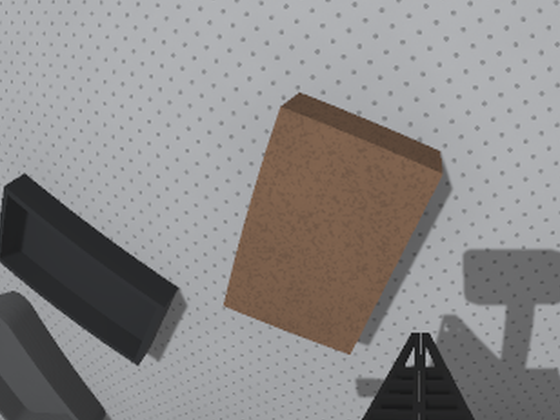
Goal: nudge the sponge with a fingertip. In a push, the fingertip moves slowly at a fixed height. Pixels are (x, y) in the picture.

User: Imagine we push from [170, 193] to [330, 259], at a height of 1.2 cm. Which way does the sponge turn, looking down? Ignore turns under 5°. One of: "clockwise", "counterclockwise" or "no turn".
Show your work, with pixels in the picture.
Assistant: In the picture, it goes mostly right.
The center of mass is at [324, 231].
The push's line passes below the center of mass.
Pushing right, below the center of mass, turns it counterclockwise.
Answer: counterclockwise
